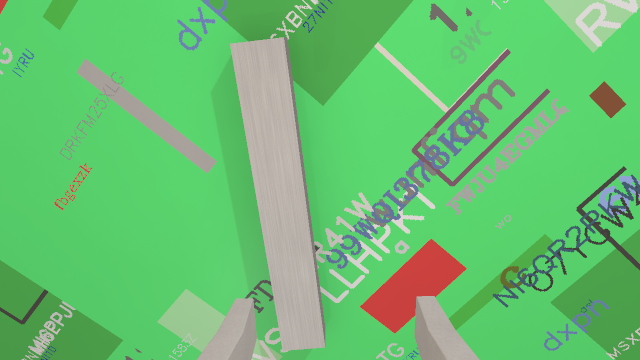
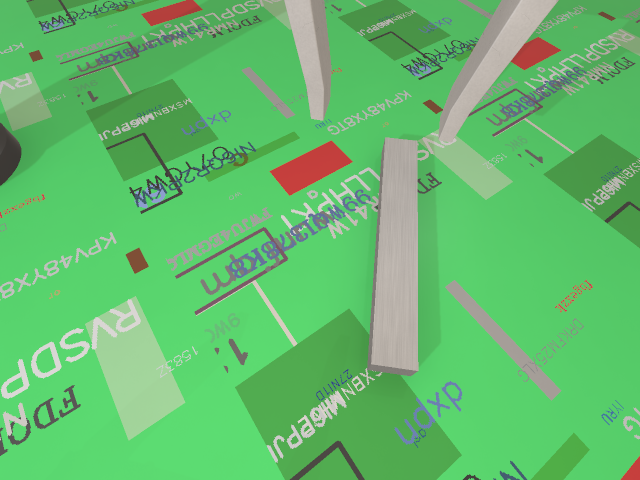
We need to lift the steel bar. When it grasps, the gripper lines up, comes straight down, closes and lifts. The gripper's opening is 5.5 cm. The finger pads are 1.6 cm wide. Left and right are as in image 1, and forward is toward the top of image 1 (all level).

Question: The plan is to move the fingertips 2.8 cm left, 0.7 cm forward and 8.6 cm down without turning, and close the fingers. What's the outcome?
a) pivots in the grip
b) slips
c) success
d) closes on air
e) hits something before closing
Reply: d

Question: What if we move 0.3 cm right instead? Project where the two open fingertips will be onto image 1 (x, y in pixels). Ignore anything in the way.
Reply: [263, 319] and [423, 317]

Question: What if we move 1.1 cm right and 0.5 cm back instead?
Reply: [286, 330] and [445, 328]
